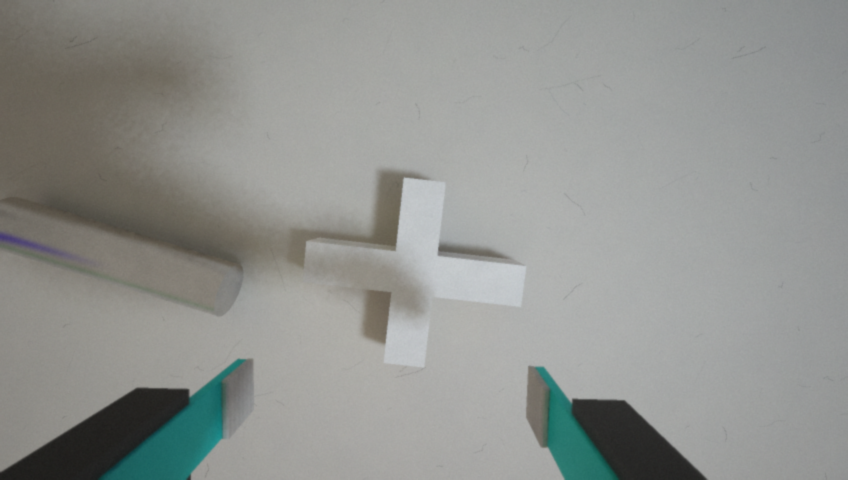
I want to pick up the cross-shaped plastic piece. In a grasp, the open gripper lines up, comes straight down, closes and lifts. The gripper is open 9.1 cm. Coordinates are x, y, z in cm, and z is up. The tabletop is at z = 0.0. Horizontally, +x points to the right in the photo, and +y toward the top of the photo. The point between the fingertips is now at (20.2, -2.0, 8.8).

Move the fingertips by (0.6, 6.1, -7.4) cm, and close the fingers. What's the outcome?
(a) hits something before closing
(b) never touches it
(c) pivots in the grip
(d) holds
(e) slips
d
